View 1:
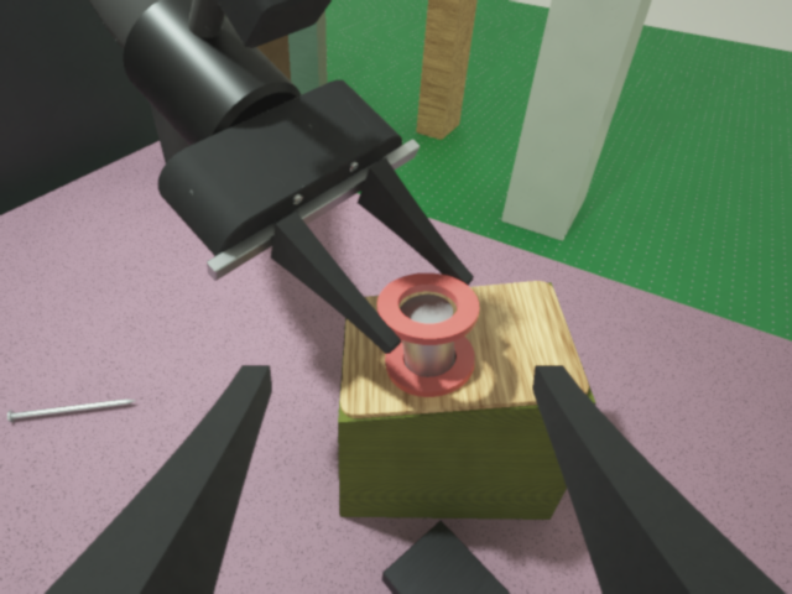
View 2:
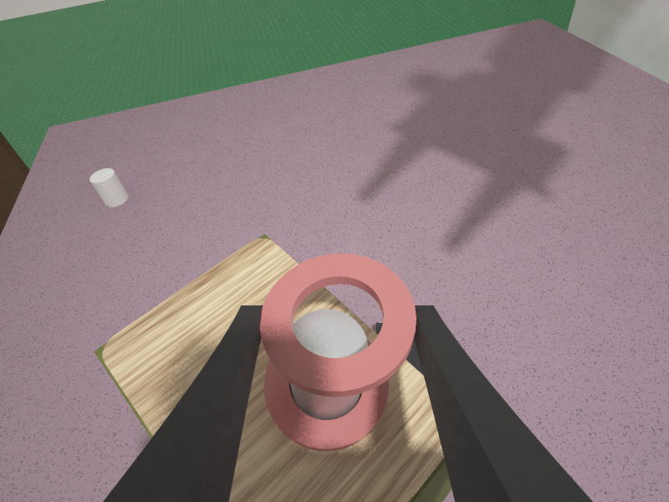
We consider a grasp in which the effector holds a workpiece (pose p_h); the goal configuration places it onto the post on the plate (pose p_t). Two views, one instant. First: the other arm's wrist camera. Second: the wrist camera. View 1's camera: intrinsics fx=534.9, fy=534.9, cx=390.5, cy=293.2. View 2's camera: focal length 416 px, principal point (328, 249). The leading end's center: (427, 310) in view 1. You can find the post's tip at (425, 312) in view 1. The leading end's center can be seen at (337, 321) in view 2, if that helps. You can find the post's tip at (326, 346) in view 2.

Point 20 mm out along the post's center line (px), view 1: (422, 279)
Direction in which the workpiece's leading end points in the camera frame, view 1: [0.01, 0.77, 0.63]
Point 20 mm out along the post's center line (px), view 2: (325, 315)
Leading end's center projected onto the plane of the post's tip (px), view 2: (337, 331)
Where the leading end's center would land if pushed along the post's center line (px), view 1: (428, 320)
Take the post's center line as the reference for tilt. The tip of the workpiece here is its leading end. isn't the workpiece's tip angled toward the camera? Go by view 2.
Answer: yes
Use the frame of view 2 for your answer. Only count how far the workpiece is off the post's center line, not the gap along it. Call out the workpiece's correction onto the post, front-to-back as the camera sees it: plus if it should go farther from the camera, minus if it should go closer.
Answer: -5.0 mm
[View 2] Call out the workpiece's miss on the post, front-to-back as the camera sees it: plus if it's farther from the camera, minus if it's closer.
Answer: +5.0 mm
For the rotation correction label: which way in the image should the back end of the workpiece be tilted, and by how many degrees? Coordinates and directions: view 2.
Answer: Right, 5.4°
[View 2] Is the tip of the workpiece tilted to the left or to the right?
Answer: The tip is tilted to the right.
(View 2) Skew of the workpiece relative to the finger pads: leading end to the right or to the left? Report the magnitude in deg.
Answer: Right, 5.3°
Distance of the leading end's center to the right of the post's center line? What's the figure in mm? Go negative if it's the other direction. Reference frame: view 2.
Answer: 3.5
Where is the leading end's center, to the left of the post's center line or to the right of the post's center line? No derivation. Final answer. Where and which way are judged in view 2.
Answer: Right
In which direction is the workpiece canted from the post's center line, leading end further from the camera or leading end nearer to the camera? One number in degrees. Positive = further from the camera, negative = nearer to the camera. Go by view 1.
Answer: -2.0
